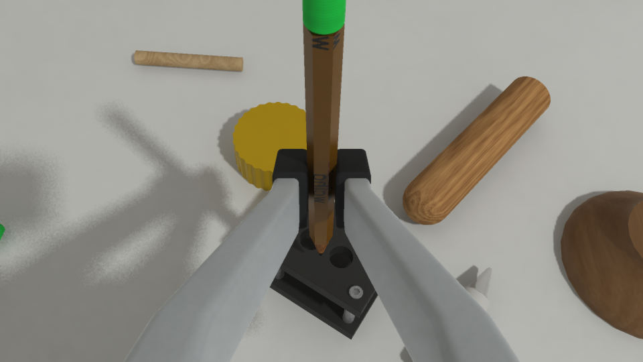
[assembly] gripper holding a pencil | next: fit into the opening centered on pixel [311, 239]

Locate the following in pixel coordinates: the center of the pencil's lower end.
[320, 254]
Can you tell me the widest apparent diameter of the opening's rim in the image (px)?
24 px
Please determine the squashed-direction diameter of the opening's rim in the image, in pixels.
21 px
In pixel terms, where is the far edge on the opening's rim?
[312, 228]
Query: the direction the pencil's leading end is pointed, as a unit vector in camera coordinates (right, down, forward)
[-0.01, 0.51, 0.86]
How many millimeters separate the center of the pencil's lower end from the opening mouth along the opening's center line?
11.4 mm
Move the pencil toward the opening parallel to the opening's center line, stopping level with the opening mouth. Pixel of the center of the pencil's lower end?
[319, 266]
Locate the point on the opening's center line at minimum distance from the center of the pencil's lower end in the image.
[312, 226]
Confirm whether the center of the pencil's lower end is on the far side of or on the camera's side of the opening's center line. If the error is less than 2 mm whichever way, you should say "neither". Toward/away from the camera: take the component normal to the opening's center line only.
Camera's side
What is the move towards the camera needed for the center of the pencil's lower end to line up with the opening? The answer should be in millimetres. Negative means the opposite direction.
-11.4
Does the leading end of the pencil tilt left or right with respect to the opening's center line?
Right
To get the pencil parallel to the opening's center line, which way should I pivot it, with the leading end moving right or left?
Left
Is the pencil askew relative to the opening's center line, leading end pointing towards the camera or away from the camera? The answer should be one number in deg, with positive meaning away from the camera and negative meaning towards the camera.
0
